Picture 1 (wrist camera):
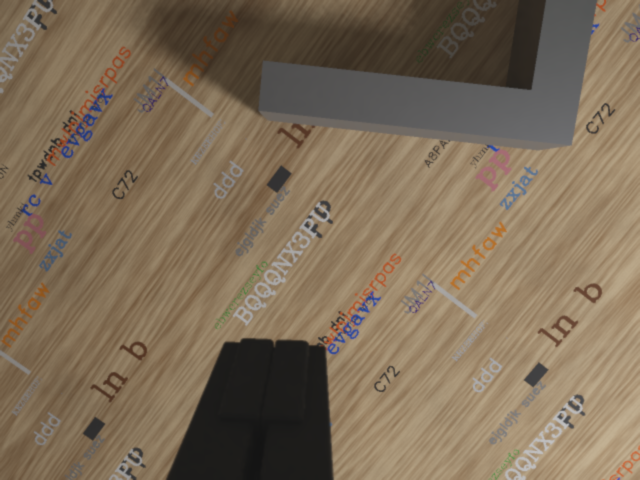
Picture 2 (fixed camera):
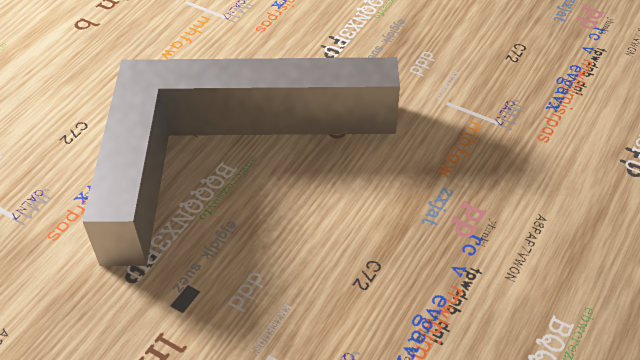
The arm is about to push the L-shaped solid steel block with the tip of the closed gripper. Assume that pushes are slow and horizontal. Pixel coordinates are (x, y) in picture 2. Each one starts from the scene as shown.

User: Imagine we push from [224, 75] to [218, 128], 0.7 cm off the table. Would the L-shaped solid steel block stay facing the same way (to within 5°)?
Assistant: Yes.

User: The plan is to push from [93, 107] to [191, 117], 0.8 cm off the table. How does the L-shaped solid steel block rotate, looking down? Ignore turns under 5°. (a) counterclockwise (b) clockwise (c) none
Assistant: b

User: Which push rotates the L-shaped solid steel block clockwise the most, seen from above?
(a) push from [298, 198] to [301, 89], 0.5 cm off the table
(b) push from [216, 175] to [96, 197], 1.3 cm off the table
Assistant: (b)

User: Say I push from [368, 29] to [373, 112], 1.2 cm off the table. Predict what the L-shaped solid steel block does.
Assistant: It slides, and turns clockwise by about 15° (seen from above).

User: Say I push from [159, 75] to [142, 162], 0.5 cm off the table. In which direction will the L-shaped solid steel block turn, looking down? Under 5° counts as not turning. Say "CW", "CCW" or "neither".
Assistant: CCW

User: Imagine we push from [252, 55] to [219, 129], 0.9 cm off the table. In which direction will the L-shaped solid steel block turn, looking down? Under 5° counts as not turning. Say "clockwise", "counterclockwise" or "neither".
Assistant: neither
